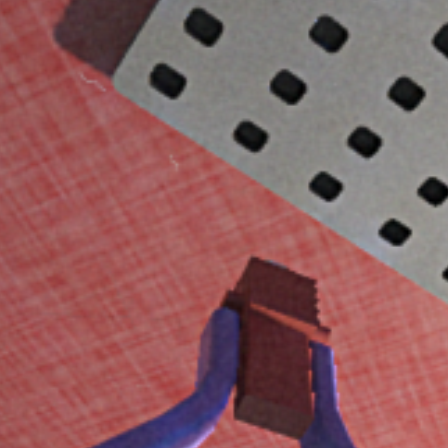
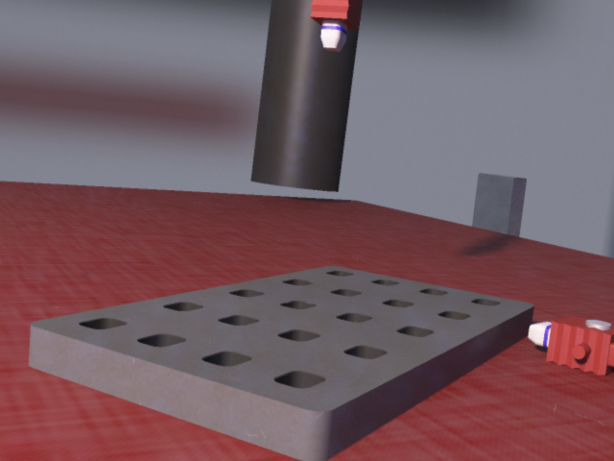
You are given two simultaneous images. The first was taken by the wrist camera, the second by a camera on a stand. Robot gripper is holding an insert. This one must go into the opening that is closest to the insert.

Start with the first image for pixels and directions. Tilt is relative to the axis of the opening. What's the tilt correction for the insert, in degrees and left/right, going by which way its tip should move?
3° left

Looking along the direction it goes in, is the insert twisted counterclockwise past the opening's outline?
Yes.

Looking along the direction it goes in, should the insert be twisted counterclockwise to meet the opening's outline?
No.

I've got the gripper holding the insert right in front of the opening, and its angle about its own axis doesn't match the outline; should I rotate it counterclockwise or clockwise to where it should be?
Rotate it 13° clockwise.

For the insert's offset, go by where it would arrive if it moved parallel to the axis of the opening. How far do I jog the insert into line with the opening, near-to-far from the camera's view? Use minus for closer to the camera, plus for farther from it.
+3 mm

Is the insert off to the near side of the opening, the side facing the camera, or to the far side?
near

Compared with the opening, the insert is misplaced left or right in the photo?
Right

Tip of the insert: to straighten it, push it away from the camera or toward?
Toward

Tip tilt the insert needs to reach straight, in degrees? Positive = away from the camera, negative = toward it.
-2°
